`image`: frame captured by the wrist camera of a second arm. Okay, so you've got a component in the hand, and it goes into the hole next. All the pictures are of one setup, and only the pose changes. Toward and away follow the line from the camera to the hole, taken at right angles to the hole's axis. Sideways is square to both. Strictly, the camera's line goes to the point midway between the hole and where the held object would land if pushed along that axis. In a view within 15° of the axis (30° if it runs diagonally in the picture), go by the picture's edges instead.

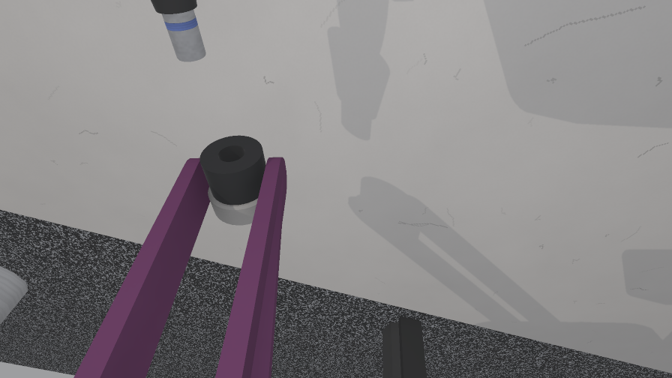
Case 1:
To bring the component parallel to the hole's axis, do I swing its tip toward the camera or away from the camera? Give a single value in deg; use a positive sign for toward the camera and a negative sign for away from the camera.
0.0
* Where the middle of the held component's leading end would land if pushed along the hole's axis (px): (217, 135)

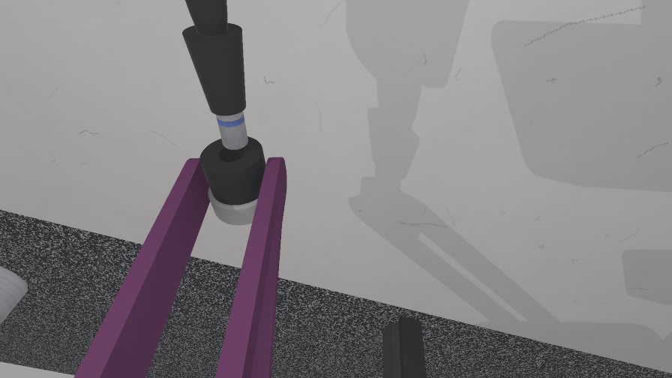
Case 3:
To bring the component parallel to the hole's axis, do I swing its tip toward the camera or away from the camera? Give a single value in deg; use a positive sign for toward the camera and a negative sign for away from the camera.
-1.3
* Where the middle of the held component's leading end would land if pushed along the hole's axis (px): (237, 147)

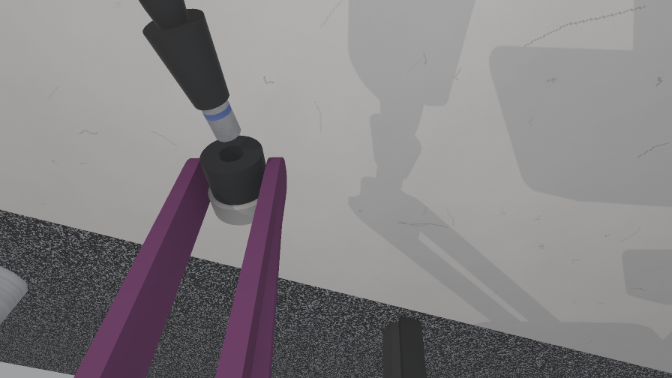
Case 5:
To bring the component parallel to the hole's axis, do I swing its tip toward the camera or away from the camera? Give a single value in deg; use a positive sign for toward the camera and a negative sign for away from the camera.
+2.0
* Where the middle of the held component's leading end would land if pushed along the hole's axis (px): (233, 149)
